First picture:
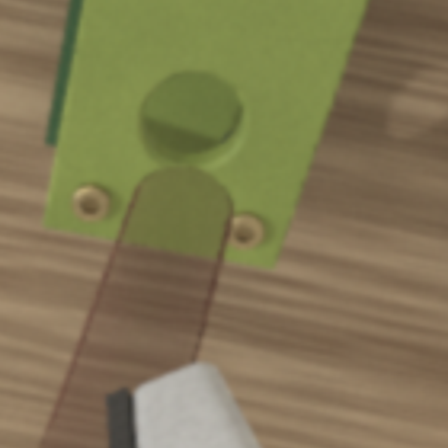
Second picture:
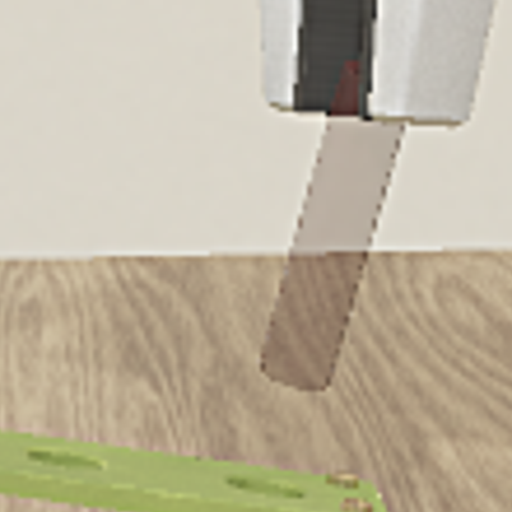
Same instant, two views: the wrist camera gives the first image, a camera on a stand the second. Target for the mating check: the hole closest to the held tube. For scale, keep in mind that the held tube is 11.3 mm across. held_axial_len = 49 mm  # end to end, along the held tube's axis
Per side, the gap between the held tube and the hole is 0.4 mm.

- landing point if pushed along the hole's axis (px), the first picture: [184, 132]
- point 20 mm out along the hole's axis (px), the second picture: [286, 357]
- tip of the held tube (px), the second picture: [292, 377]

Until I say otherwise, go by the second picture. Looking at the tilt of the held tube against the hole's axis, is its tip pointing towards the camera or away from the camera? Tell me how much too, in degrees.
8° away

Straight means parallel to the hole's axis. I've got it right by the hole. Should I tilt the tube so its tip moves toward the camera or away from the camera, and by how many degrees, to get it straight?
Tip toward the camera, 8°
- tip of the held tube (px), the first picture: [183, 205]
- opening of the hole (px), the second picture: [267, 486]

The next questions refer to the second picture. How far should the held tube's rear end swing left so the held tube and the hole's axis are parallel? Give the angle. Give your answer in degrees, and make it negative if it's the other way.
+7

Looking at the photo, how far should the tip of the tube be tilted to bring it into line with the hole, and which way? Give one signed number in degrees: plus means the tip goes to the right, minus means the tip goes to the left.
7°
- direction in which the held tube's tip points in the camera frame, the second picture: [-0.26, 0.95, 0.18]
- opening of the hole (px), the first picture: [192, 123]
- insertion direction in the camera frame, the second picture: [-0.14, 0.99, 0.03]

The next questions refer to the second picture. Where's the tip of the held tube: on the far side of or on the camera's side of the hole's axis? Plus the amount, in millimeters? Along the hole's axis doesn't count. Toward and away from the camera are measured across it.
1 mm to the camera's side
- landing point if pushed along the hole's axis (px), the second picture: [276, 488]
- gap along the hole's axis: 17 mm
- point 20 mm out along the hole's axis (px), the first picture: [193, 209]
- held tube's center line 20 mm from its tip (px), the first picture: [146, 322]
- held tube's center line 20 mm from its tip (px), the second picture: [328, 255]

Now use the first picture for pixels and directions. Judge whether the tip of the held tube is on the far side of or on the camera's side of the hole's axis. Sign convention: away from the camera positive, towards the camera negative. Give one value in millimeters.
+1
